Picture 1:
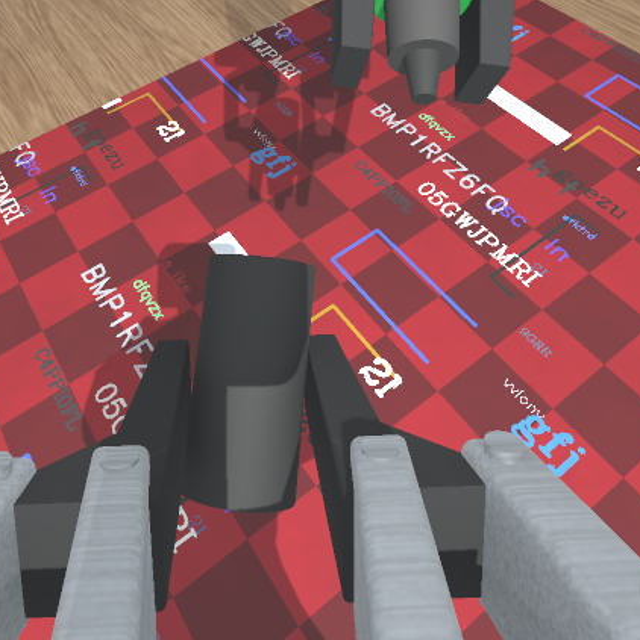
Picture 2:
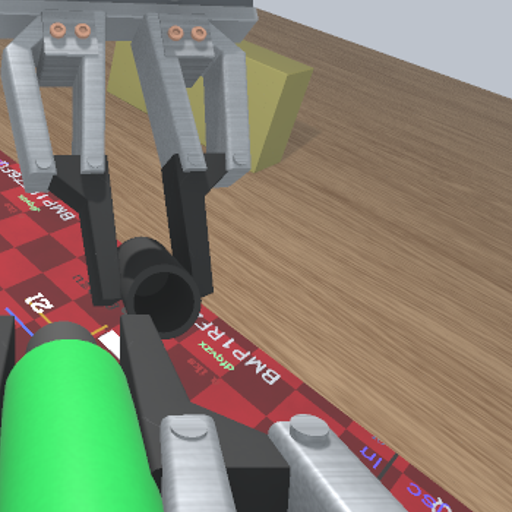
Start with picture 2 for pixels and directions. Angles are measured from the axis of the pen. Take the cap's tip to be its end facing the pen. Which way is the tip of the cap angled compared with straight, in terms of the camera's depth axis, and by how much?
Toward the camera, 7°
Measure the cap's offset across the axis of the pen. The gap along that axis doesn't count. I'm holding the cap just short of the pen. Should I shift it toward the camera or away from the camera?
I should shift it toward the camera.
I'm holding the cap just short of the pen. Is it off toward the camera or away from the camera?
It's off away from the camera.
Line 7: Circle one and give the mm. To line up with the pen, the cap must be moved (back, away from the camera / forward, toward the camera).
Forward, toward the camera, 17 mm
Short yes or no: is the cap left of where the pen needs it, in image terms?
No
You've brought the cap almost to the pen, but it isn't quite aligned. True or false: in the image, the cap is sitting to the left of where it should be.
False
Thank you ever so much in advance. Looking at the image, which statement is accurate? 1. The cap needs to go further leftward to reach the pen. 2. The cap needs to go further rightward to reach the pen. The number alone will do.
1
